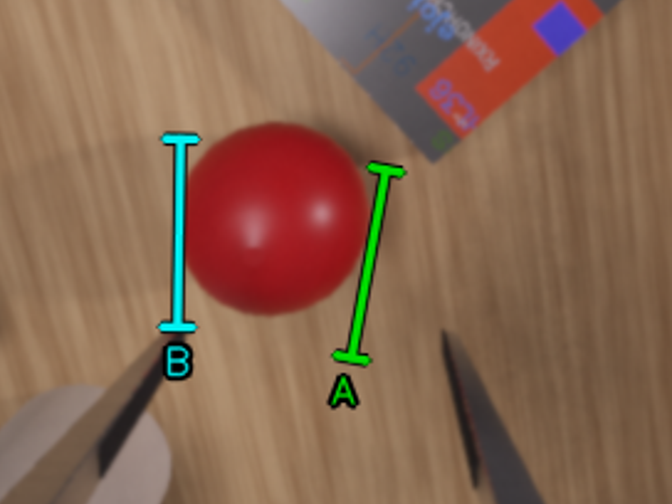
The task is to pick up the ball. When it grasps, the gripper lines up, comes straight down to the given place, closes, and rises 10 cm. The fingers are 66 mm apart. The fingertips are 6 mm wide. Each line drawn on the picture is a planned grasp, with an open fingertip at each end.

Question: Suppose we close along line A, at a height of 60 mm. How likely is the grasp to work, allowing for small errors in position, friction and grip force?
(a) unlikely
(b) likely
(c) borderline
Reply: a
